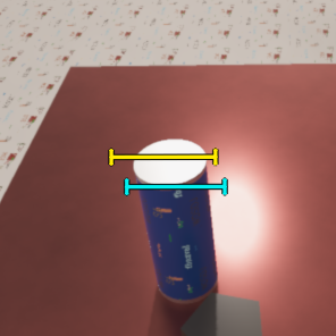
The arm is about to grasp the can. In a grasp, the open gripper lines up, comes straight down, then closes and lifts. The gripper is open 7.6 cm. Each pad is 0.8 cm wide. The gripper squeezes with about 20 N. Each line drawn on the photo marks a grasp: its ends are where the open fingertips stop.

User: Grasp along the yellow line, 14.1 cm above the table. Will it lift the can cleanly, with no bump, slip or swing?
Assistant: No.
